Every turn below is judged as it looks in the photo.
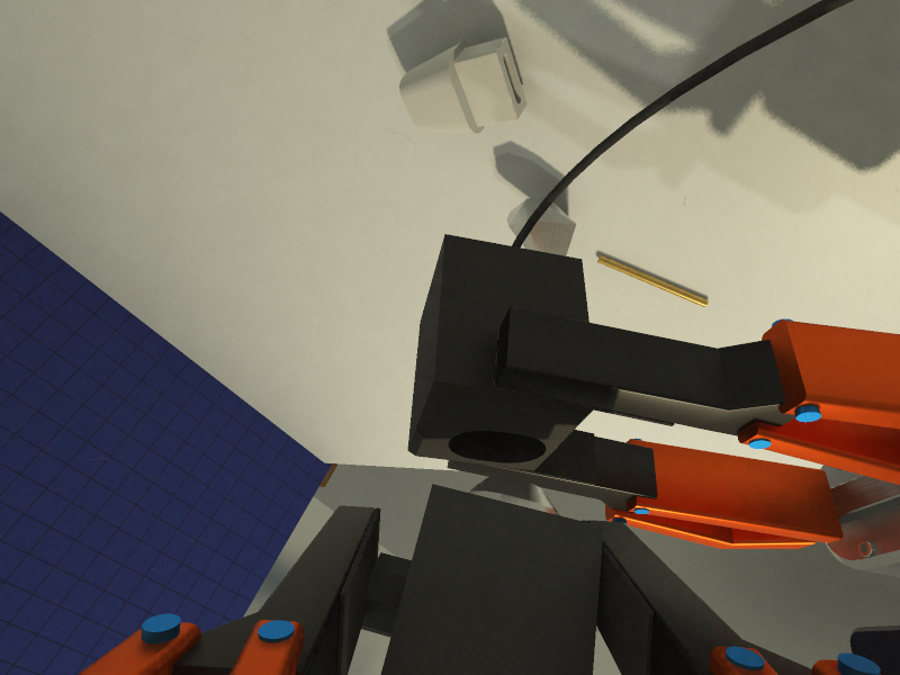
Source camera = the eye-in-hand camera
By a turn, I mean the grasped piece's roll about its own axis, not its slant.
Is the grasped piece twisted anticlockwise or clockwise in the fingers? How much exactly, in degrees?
0.2° clockwise
